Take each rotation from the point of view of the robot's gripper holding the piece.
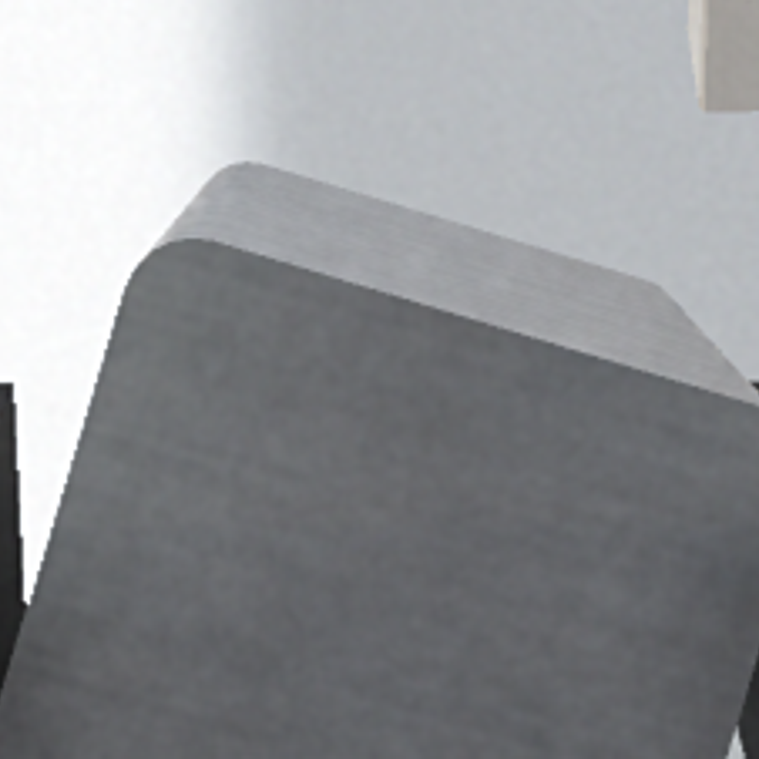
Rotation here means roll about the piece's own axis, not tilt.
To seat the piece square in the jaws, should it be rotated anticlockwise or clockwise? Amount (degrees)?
Anticlockwise, 17 deg
